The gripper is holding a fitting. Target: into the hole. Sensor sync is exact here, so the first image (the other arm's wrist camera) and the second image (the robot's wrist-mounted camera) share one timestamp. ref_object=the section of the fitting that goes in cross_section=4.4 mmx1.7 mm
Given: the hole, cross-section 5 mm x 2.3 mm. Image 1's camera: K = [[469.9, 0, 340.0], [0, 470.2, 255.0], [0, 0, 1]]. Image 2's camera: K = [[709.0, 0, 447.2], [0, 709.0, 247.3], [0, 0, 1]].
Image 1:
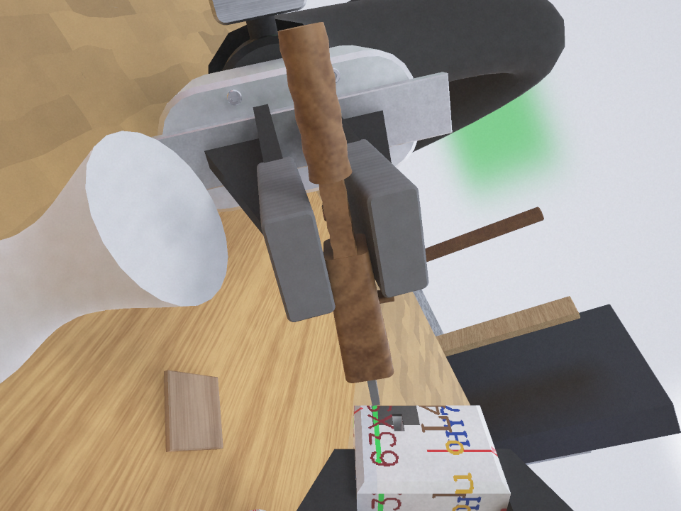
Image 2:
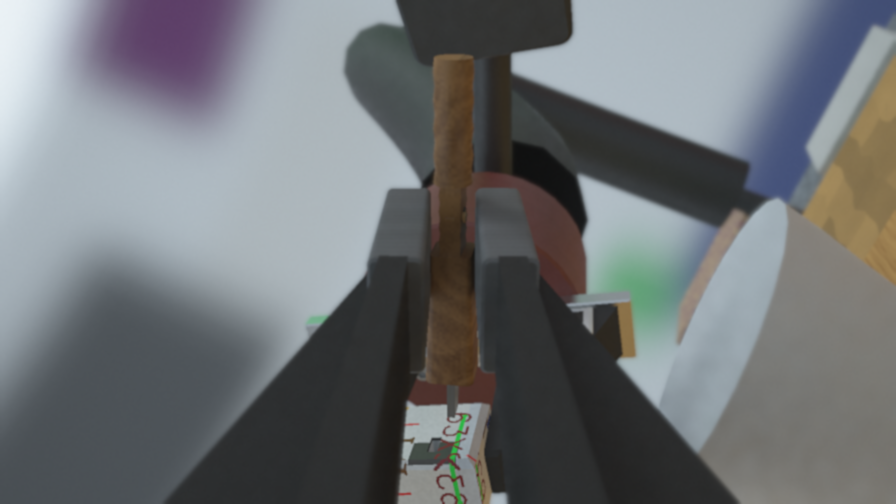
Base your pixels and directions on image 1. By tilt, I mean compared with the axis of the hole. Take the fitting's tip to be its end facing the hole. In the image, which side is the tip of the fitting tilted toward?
Right
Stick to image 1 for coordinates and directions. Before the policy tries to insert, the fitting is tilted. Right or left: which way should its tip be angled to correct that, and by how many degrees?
Left, 10 degrees
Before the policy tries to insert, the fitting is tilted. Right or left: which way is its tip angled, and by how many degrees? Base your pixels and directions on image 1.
Right, 10 degrees
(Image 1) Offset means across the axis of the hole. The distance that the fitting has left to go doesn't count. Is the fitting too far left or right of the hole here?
left
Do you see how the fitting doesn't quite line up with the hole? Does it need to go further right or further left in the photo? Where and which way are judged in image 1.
It needs to go further right.
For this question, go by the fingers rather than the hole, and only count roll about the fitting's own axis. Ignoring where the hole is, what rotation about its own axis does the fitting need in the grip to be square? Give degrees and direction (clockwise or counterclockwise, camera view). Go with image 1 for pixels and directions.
9° counterclockwise
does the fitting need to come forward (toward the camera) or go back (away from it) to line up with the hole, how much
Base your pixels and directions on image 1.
back, 1.3 mm
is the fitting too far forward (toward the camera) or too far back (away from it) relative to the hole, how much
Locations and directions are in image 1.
too far forward, 1.3 mm
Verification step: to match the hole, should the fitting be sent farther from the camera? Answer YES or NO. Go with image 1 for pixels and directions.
YES
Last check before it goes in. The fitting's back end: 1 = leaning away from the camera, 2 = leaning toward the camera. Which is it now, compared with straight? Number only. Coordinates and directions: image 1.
2
